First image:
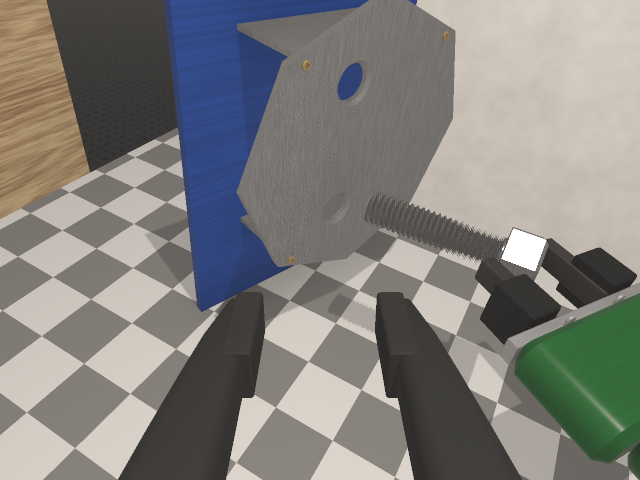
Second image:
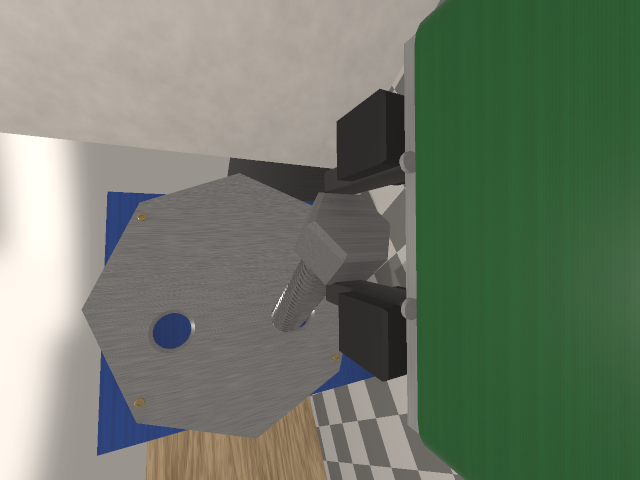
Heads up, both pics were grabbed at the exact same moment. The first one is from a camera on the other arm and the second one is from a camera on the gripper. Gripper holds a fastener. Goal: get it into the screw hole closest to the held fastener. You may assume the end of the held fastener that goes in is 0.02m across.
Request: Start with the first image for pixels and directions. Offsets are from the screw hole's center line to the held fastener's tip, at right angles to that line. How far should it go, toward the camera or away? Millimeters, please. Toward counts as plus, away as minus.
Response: -13 mm

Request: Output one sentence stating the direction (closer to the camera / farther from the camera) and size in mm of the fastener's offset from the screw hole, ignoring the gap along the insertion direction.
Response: The fastener is 13 mm closer to the camera.

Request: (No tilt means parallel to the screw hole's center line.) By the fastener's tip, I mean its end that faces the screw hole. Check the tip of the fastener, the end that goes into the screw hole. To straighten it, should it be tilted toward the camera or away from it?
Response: Away from it

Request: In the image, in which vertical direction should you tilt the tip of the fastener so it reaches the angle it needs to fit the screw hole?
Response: Up

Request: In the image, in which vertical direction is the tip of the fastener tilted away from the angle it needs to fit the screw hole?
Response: Down

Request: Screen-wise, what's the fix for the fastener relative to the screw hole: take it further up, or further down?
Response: Take it further down on the screen.

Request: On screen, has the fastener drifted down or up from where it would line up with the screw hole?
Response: Up

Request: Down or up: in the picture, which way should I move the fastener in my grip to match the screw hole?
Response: down
